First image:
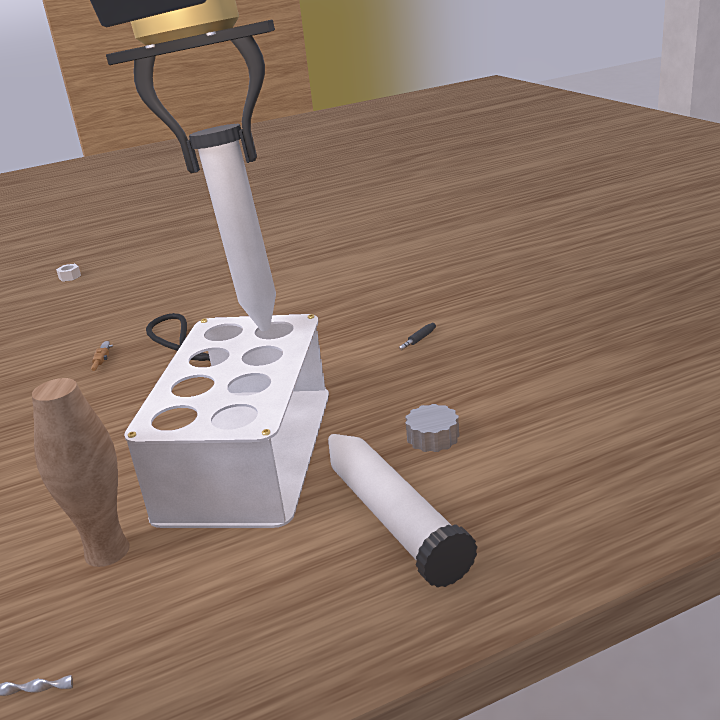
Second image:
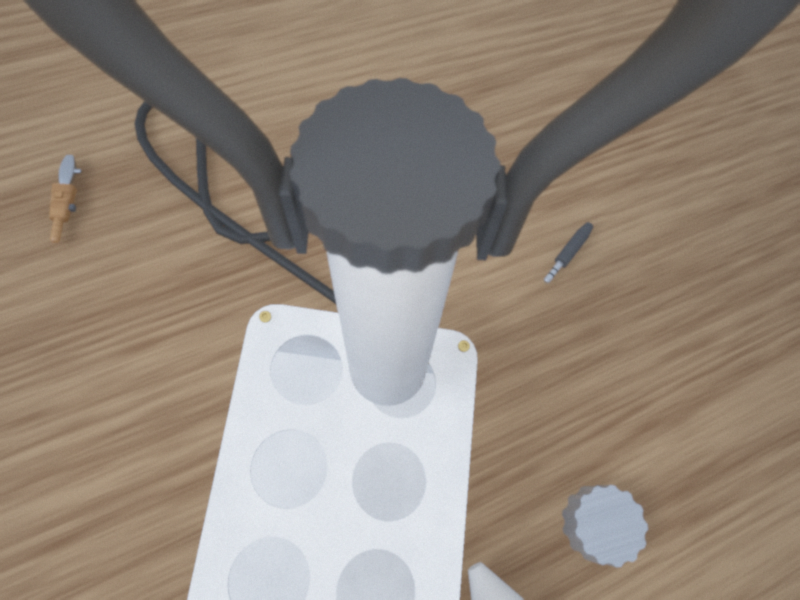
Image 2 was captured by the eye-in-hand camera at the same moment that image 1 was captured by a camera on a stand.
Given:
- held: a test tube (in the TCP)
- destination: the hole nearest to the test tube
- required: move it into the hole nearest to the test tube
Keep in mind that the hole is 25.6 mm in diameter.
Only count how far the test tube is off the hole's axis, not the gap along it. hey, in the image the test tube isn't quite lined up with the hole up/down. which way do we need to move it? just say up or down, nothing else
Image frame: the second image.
up
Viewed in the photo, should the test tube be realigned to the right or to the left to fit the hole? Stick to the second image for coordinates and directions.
Right
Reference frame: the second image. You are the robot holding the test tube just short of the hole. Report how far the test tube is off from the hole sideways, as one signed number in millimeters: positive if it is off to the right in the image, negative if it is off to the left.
-5.2 mm
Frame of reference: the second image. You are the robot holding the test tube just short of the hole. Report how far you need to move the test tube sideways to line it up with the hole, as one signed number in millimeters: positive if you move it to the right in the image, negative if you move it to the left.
+5.2 mm
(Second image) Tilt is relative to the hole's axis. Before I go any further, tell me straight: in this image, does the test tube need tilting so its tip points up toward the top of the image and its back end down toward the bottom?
Yes
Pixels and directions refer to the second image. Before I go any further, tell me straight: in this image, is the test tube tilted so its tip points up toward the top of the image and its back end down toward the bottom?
No
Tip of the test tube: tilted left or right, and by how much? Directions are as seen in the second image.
Right by 5°
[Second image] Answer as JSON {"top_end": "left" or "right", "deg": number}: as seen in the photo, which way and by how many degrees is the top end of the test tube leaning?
{"top_end": "left", "deg": 5}
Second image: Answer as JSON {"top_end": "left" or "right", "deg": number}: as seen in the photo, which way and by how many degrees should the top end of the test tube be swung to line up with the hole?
{"top_end": "right", "deg": 5}
